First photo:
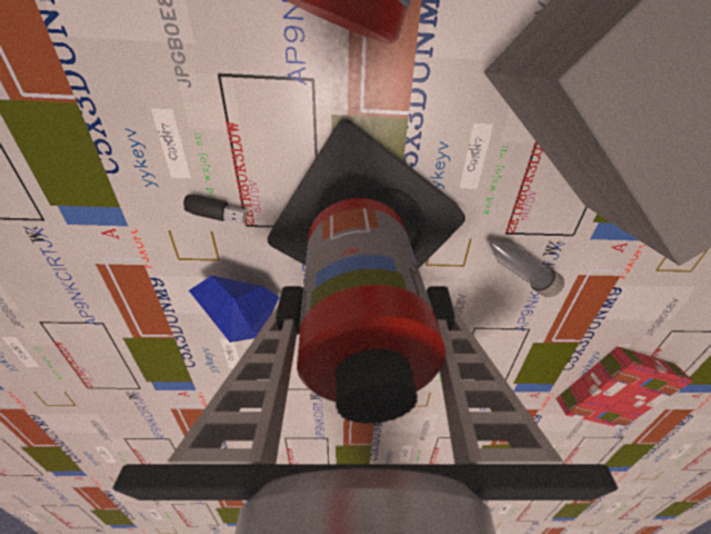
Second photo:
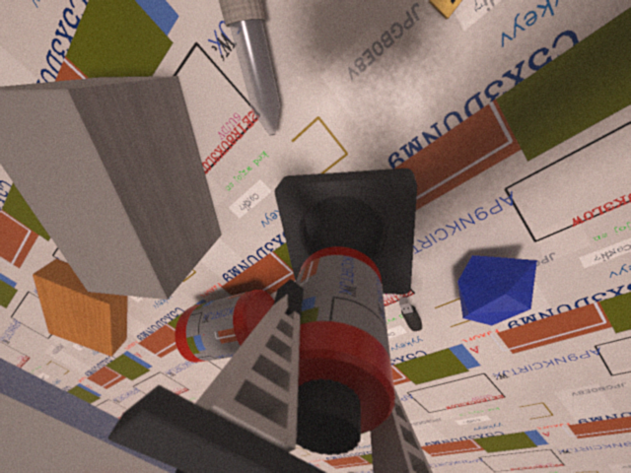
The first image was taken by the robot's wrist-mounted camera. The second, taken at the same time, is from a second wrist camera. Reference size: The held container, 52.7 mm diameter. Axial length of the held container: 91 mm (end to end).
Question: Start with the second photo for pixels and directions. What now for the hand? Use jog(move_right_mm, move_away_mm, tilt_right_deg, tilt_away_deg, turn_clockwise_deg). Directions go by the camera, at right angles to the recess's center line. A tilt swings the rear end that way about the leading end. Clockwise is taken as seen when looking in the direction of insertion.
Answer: jog(-3.1, -16.0, -1, 7, 0)
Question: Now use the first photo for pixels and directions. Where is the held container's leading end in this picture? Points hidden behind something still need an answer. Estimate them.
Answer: (357, 240)
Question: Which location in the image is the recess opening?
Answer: (377, 232)
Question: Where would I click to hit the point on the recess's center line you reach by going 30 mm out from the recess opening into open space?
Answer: (380, 257)
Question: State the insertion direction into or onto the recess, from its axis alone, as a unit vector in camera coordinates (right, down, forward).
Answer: [-0.03, -0.55, 0.83]
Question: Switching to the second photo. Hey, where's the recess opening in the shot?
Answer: (342, 236)
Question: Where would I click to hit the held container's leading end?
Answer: (339, 280)
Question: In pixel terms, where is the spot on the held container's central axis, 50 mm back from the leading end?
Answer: (333, 342)
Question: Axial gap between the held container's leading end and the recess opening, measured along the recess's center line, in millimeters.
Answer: 27.8 mm
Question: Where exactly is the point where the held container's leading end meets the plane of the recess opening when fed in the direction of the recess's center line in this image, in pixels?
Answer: (343, 254)
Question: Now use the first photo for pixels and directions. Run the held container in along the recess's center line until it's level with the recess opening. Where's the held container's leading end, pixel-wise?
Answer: (356, 218)
